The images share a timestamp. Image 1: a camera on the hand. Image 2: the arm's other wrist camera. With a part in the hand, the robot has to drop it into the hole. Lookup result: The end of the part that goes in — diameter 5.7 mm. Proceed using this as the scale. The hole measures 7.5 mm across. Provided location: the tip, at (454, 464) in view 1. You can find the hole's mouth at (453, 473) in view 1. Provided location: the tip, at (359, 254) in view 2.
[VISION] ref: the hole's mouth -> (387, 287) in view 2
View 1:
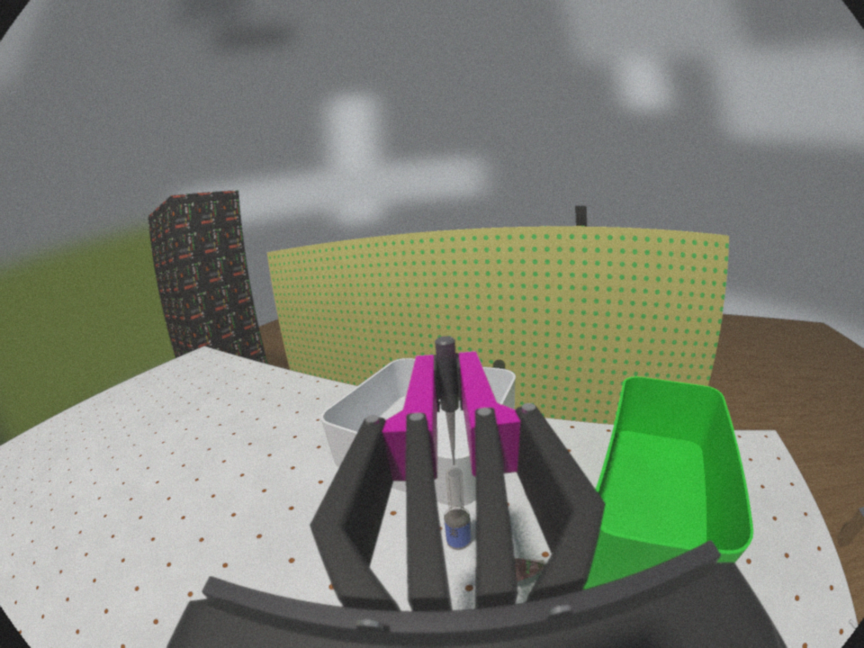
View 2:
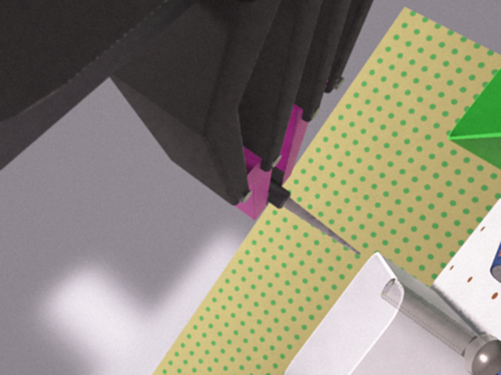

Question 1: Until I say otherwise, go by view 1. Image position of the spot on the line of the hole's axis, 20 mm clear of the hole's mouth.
(452, 450)
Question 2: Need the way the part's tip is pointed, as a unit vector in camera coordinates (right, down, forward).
[0.08, 0.95, 0.30]
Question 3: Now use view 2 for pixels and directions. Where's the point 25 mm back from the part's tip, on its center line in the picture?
(313, 221)
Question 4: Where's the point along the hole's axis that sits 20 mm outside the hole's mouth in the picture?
(351, 261)
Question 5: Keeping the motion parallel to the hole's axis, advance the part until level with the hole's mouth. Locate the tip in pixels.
(401, 283)
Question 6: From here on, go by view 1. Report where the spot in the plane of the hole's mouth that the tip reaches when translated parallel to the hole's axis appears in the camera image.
(455, 488)
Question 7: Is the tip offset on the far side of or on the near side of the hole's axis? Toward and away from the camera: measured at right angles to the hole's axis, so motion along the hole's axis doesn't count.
Near side
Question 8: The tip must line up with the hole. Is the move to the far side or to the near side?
Far side
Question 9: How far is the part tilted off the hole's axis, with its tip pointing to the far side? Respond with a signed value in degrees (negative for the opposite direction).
0.4
